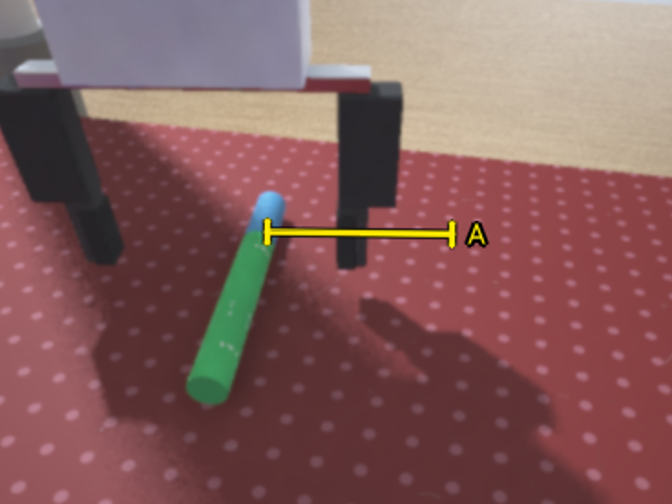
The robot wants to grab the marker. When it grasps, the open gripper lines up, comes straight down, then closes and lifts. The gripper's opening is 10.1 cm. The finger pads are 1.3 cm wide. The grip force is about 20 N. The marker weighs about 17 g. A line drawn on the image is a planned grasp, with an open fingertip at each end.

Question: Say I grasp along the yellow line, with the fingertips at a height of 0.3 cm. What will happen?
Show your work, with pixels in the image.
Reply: Open fingertips: (267, 231) and (452, 234)
Way in: a finger hits the marker at (261, 218).
Answer: A finger hits the marker on the way in.
